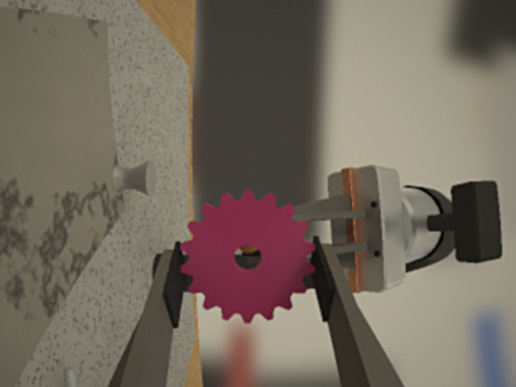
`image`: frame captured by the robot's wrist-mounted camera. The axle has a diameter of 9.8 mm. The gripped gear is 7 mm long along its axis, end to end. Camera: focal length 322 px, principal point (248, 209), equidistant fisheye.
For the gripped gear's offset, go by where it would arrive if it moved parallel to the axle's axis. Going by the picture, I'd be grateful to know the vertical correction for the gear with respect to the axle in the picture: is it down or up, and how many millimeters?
Up, 5 mm

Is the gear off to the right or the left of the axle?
It's off to the right.

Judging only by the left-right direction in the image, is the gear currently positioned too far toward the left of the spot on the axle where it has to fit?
No

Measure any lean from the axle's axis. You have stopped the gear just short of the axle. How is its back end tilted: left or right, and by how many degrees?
Right, 7°

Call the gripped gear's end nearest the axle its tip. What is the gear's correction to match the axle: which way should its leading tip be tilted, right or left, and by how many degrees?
Right, 7 degrees

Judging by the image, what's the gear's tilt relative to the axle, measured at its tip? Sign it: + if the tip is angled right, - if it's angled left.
-7°
